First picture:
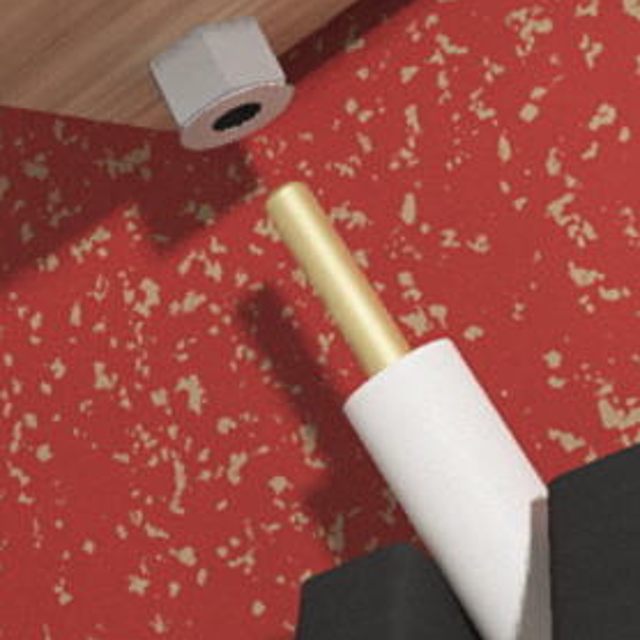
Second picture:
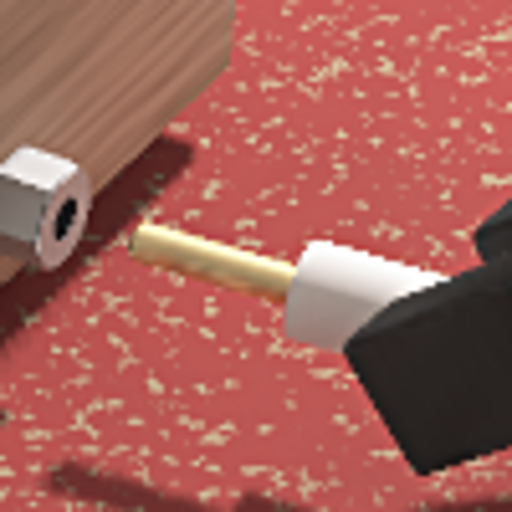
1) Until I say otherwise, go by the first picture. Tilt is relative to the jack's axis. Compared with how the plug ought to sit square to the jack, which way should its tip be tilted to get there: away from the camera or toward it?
Toward it
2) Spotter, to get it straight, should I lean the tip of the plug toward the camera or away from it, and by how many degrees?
Toward the camera, 2°
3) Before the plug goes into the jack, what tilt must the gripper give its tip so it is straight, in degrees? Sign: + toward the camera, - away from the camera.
+2°
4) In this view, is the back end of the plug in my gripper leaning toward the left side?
No
